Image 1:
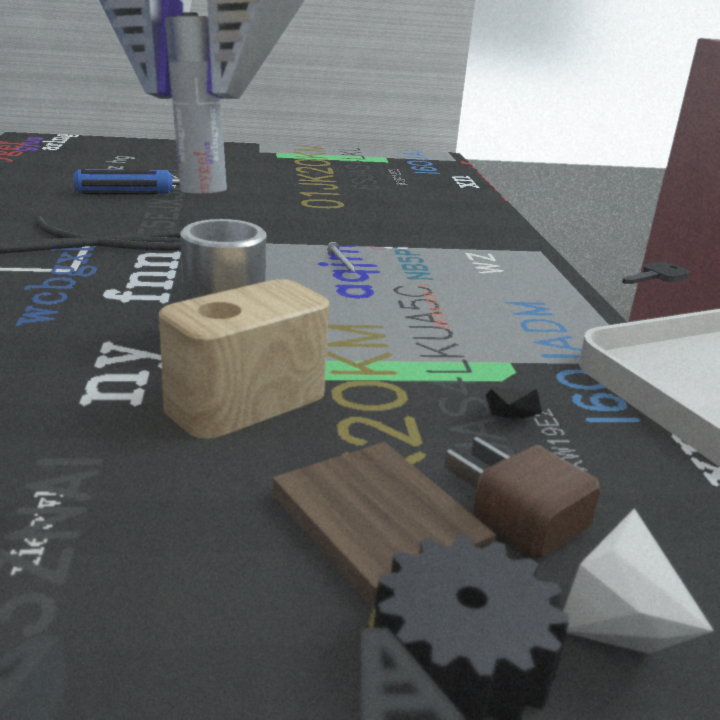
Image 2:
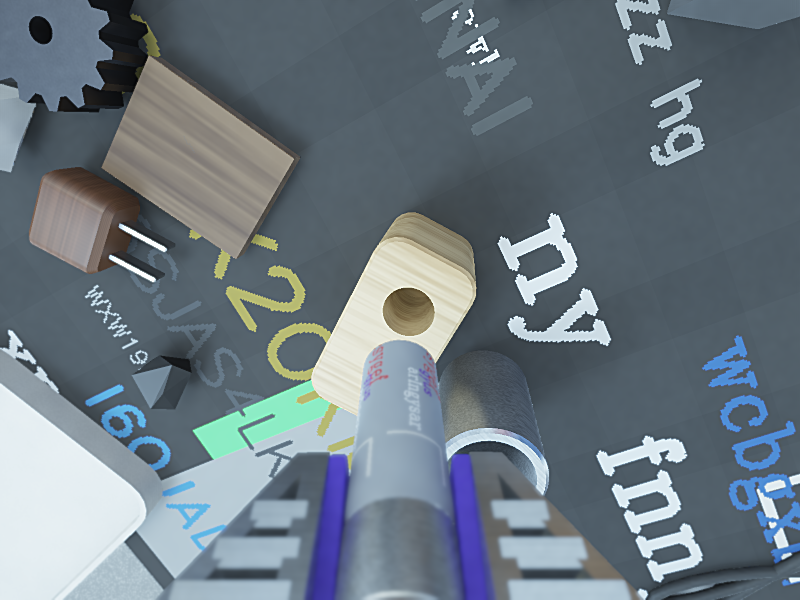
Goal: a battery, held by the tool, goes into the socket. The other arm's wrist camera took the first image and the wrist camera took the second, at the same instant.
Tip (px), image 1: (203, 190)
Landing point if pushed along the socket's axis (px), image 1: (206, 313)
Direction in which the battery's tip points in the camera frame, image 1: [0.01, 0.94, 0.34]
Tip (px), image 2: (399, 370)
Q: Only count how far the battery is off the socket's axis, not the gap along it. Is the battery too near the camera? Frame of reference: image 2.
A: Yes
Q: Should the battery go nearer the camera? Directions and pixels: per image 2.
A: No
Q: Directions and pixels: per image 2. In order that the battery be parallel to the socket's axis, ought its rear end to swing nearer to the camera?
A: Yes
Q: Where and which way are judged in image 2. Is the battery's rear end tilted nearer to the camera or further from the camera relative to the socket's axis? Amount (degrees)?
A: Further, 3 degrees
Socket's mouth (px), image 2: (408, 312)
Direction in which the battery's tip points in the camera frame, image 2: [0.00, -0.42, 0.91]
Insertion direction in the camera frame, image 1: [-0.07, 0.89, 0.45]
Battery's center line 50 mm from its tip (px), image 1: (190, 17)
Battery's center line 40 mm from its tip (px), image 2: (399, 553)
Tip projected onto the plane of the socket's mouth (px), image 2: (417, 297)
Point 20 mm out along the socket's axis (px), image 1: (219, 254)
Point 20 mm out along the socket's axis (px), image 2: (400, 342)
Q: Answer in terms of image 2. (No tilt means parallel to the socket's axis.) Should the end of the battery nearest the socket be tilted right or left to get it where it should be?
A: right
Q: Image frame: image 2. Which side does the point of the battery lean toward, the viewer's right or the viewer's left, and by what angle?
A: The viewer's left, 8°
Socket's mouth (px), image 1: (219, 310)
